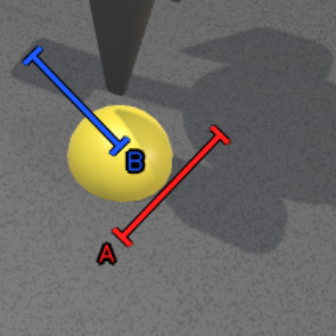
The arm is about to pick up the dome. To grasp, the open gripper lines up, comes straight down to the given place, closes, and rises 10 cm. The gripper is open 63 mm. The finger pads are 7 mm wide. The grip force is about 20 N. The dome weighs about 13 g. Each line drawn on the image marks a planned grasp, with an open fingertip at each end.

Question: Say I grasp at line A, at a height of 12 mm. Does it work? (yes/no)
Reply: no
